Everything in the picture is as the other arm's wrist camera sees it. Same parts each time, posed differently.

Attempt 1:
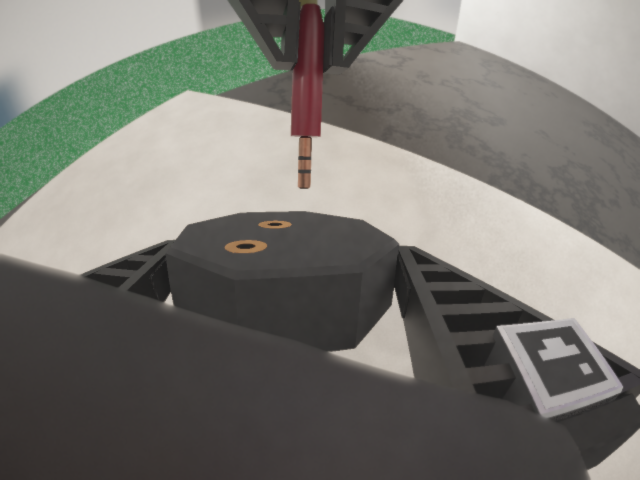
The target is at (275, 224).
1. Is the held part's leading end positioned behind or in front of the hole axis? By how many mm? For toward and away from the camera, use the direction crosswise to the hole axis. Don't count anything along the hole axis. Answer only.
behind, 6.4 mm
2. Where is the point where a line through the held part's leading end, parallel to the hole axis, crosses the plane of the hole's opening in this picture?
(303, 219)
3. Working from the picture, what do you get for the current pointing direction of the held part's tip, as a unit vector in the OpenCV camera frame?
[-0.03, 0.96, 0.28]
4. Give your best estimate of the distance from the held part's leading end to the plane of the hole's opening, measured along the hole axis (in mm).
8.4 mm

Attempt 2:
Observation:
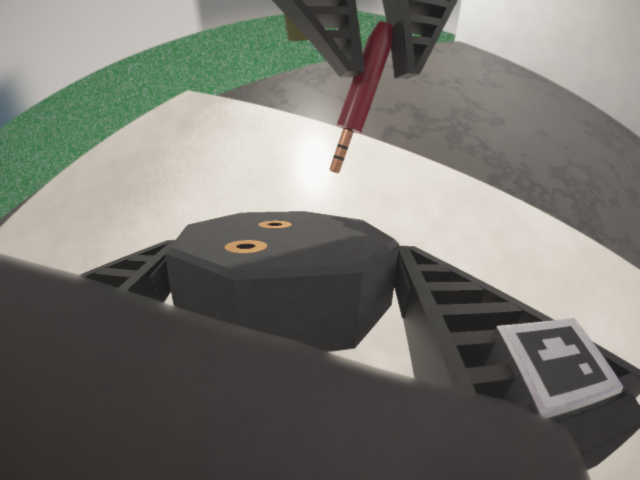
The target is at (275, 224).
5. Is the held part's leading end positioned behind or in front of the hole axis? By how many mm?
behind, 17.4 mm
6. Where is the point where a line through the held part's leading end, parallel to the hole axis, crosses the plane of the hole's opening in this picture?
(332, 212)
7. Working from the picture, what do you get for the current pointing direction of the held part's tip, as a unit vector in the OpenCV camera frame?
[-0.32, 0.92, 0.22]
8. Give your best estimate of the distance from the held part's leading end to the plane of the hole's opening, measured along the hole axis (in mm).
12.3 mm

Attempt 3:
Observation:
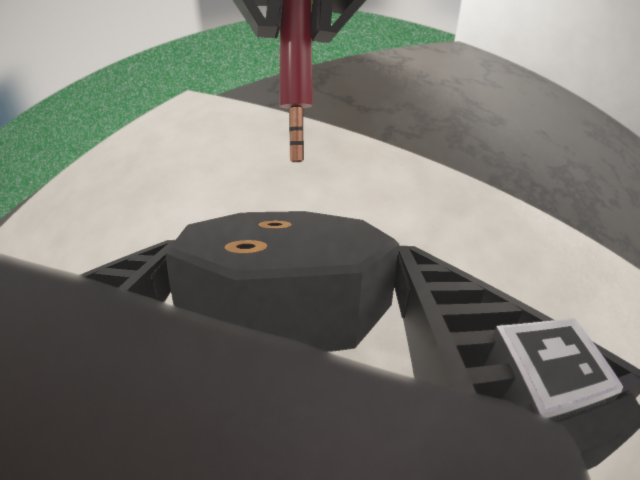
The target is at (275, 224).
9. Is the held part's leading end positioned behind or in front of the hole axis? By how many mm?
behind, 0.4 mm
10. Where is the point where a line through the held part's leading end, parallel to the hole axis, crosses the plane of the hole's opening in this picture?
(295, 224)
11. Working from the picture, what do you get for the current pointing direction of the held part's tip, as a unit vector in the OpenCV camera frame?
[0.01, 0.96, 0.28]
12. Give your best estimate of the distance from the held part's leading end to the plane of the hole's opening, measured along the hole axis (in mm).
15.6 mm

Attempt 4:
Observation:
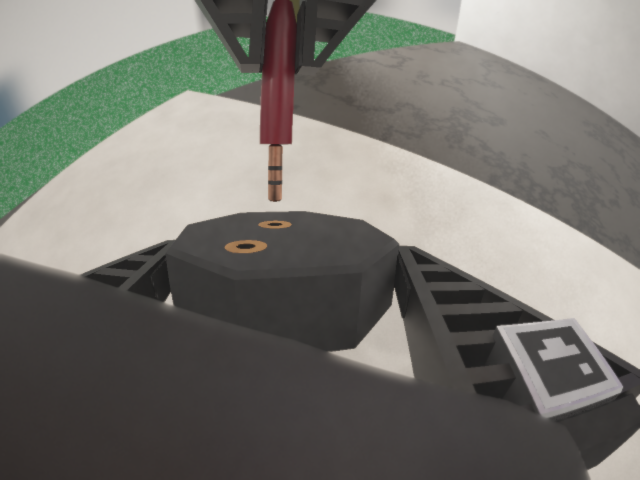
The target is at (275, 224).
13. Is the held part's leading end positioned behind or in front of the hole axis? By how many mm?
0.0 mm
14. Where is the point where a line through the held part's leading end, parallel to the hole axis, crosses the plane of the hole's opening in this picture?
(275, 224)
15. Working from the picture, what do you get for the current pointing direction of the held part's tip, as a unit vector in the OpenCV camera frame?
[-0.03, 0.96, 0.28]
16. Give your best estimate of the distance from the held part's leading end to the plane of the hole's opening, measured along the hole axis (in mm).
6.0 mm

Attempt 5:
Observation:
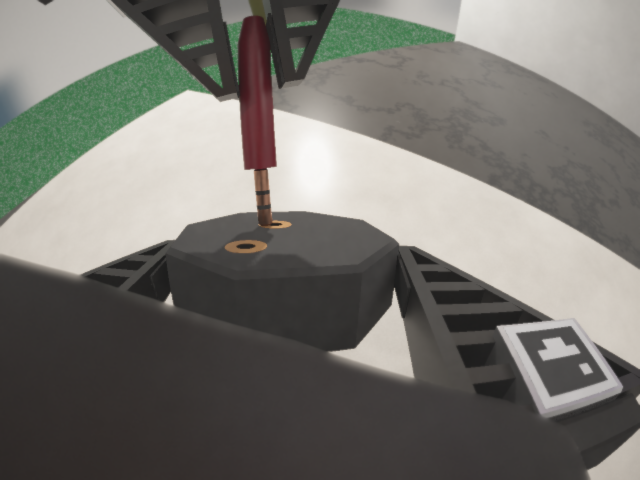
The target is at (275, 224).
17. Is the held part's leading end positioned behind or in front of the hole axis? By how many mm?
in front, 1.5 mm
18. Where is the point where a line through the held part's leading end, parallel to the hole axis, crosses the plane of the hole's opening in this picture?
(265, 225)
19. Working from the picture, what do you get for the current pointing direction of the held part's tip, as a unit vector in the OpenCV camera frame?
[0.05, 0.95, 0.30]
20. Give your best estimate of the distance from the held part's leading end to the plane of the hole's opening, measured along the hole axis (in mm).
0.3 mm

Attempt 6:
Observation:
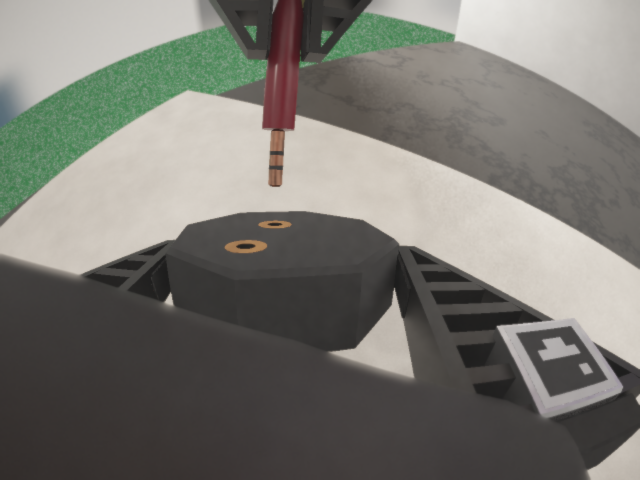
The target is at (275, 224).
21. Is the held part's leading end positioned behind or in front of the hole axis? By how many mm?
0.0 mm
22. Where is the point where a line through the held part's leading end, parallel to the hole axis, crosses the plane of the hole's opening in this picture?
(275, 224)
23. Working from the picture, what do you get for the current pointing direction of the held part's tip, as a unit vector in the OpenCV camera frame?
[-0.07, 0.96, 0.26]
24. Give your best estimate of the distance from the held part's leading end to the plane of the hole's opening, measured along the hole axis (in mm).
9.6 mm

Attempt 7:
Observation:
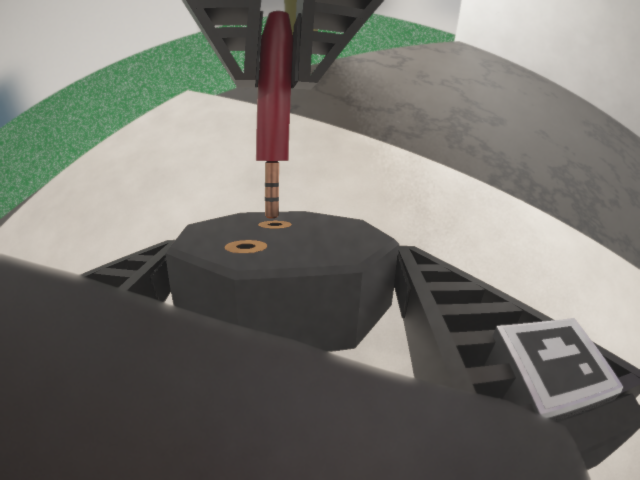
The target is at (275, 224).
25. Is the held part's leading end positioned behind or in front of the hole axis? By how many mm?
in front, 0.8 mm
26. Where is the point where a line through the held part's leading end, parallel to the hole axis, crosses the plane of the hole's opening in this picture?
(271, 225)
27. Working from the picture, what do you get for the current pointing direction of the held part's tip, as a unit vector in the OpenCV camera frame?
[-0.03, 0.96, 0.28]
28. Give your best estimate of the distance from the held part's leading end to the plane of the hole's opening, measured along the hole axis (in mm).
2.0 mm

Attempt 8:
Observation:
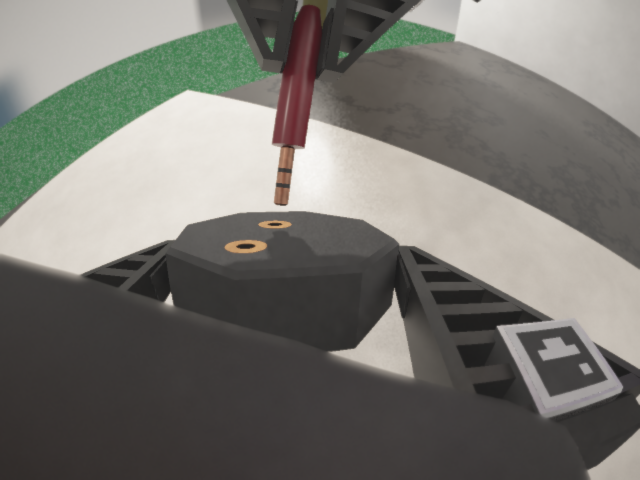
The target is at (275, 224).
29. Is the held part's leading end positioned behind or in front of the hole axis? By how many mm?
in front, 4.2 mm
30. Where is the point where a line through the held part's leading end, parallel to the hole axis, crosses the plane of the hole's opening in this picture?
(280, 228)
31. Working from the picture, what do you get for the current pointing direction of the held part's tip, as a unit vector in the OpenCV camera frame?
[-0.13, 0.98, 0.16]
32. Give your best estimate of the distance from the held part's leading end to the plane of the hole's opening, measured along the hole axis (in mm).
5.6 mm
